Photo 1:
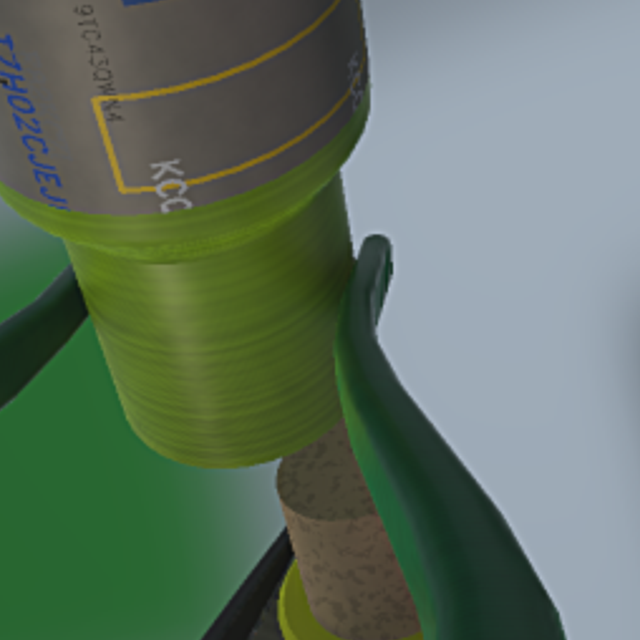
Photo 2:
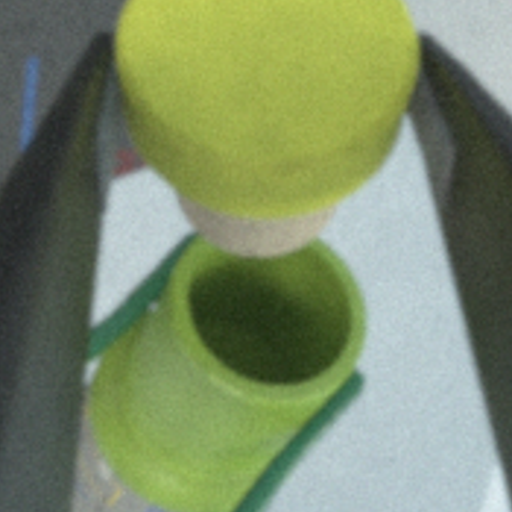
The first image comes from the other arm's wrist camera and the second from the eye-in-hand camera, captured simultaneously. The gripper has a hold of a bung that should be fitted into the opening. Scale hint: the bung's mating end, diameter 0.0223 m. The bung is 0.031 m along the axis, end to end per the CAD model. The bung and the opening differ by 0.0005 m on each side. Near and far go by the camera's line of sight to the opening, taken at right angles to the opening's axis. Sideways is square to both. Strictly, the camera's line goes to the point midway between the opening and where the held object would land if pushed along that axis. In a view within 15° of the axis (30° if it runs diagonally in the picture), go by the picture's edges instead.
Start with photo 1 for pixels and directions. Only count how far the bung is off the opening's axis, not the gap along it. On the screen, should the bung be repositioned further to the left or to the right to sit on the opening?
It should be repositioned further to the left.
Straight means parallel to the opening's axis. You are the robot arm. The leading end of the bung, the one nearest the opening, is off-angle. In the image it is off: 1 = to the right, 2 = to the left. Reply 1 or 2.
2
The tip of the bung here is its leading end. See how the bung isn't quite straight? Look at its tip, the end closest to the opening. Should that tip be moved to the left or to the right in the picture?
Right
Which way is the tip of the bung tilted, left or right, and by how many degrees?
Left, 5 degrees
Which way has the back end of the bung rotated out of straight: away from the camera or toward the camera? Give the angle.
Toward the camera, 14°
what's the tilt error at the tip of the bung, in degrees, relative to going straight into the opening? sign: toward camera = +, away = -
-14°
